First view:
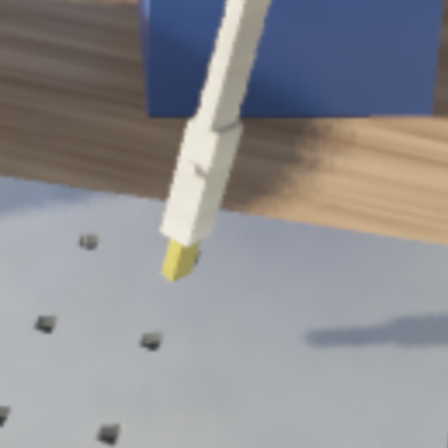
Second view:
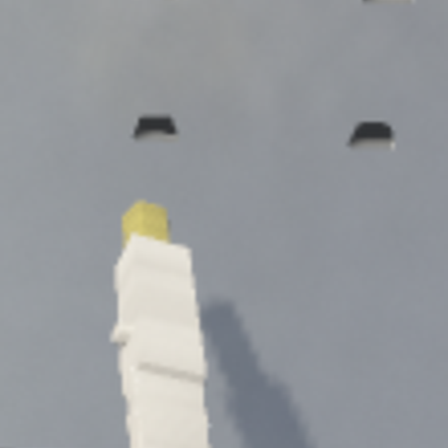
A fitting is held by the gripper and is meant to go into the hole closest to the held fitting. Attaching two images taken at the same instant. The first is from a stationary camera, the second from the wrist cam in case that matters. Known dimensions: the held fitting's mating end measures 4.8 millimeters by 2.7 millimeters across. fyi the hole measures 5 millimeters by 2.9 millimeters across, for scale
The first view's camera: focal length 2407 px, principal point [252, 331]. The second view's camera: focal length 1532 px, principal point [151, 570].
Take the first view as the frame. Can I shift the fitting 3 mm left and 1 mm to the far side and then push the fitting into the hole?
No. Swing the fitting's rear end 12 degrees left and 5 degrees to the near side, pivoting on its leading end. Twist it 22 degrees counterclockwise, as seen from its rear end. Then make that move, and slide it straight in.
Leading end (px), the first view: [175, 273]
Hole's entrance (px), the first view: [151, 340]
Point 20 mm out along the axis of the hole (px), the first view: [153, 221]
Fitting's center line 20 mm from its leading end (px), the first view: [209, 147]
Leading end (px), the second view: [148, 213]
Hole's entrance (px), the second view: [155, 128]
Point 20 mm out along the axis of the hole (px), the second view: [141, 227]
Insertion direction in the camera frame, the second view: [0.07, -0.68, 0.73]
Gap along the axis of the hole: 12 mm
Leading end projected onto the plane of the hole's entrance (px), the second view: [156, 156]
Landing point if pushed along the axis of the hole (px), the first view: [173, 343]
